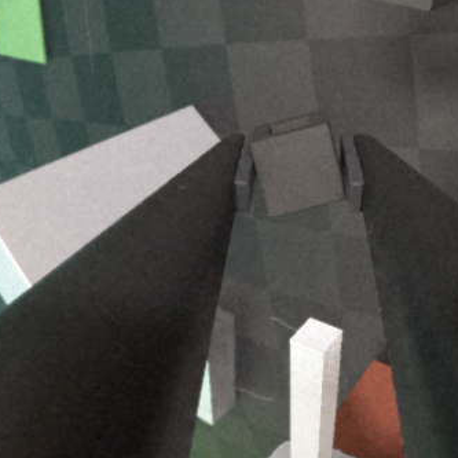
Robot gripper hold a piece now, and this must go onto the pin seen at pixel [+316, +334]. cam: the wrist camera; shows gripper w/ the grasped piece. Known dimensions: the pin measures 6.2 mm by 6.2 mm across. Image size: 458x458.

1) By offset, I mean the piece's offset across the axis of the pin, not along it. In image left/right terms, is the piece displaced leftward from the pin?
Yes

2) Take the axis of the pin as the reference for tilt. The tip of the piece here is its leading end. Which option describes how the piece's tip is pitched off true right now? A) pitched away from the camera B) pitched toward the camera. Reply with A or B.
B

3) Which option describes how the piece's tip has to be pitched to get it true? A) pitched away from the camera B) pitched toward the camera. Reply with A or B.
A

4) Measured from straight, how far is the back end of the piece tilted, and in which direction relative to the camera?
9°, away from the camera

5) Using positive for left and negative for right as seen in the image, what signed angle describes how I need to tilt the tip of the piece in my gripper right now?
15°

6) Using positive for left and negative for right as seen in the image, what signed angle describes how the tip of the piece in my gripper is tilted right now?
-15°

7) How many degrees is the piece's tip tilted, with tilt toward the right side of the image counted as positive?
15°

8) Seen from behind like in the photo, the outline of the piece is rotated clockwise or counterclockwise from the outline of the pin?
counterclockwise

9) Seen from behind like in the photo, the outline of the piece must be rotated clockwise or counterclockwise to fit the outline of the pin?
clockwise

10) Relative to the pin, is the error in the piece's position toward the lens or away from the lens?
Away from the lens

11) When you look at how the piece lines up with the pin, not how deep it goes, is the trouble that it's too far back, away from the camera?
Yes
